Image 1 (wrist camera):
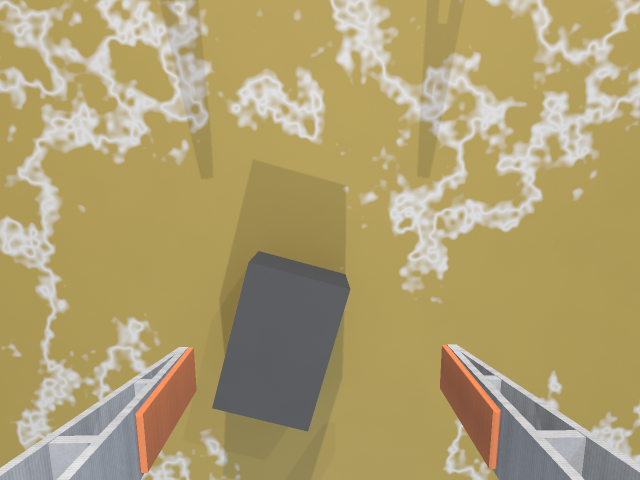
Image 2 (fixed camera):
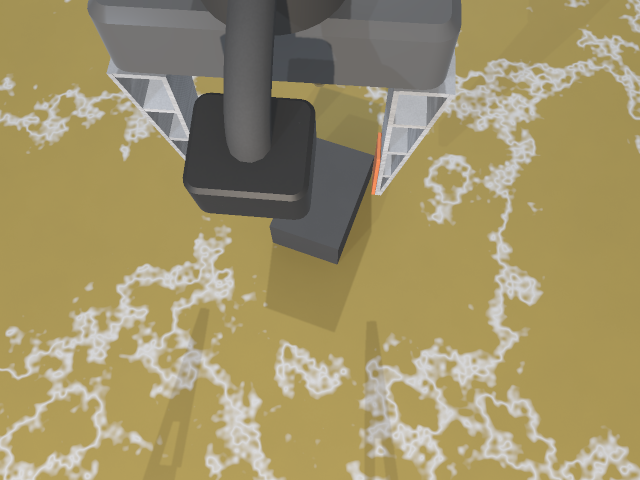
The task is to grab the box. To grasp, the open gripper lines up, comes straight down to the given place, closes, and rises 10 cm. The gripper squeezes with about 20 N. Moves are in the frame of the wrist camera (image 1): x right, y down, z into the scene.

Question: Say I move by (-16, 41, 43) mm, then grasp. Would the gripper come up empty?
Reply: Yes.
